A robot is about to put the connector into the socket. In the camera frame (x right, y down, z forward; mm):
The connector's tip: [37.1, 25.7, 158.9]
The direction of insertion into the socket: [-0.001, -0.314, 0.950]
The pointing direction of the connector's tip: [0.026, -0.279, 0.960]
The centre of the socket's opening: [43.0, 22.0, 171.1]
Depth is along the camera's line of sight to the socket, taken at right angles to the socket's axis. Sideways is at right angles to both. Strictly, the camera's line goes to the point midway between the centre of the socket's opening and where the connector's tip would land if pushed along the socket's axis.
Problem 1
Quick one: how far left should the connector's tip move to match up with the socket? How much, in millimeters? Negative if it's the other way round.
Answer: -5

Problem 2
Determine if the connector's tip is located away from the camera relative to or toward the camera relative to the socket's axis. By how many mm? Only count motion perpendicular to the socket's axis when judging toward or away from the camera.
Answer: Toward, 3 mm

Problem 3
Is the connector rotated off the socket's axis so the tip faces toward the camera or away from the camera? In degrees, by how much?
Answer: Away, 2.5°
